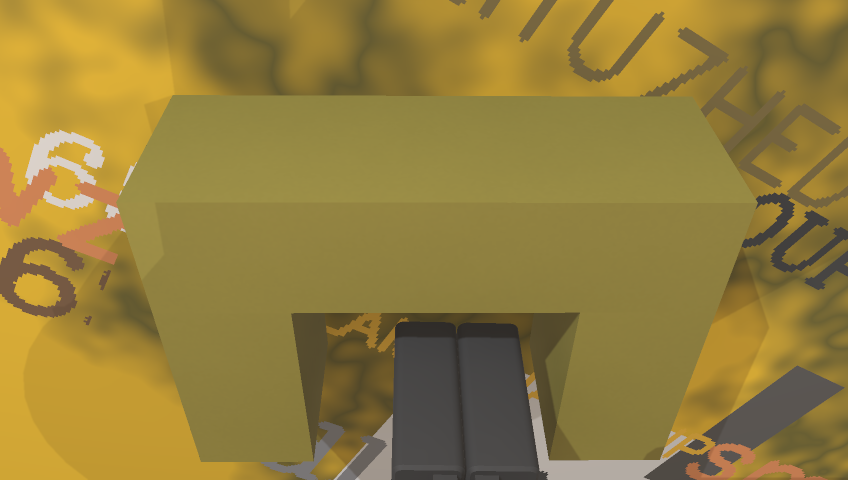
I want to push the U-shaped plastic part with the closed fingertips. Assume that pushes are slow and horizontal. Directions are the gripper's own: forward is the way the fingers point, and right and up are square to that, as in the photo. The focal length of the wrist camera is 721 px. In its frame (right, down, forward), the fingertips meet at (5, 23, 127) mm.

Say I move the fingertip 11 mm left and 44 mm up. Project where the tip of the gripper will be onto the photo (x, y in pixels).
(389, 157)

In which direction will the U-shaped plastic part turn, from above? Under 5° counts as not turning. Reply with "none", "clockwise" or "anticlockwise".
none

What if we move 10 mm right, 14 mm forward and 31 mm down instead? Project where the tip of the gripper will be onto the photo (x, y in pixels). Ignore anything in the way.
(488, 415)

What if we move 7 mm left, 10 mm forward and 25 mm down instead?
(407, 414)

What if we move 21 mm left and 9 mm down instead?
(334, 403)
